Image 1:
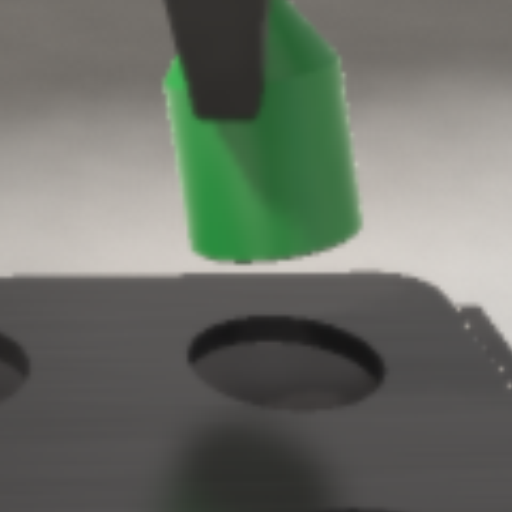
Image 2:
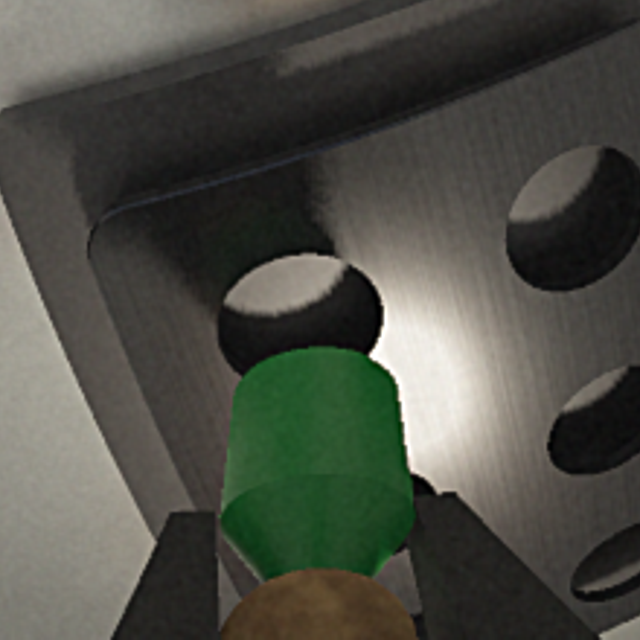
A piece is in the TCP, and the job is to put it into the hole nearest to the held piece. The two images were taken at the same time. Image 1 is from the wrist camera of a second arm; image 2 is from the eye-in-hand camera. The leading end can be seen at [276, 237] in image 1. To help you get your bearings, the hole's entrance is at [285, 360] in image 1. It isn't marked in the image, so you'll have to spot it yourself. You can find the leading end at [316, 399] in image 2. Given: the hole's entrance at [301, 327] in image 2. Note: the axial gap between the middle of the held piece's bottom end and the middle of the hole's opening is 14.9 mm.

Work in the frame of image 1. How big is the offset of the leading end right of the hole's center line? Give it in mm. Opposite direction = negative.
-2.0
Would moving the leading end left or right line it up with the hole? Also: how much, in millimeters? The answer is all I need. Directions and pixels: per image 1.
2.0 mm right
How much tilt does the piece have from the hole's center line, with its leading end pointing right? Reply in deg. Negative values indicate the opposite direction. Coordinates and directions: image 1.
12.1
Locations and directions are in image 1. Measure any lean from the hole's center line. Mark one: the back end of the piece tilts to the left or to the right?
left
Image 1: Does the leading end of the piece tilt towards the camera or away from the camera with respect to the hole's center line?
towards
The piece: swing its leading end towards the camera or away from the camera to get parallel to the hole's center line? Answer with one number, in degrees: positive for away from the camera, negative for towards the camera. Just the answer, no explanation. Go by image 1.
6.9
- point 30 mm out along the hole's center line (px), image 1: [303, 109]
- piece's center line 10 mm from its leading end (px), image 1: [263, 149]
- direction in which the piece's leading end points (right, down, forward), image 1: [0.16, 0.98, 0.14]
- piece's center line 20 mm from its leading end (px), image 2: [317, 533]
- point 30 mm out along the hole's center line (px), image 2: [336, 463]
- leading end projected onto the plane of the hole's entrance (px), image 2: [301, 339]
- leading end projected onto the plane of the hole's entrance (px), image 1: [268, 358]
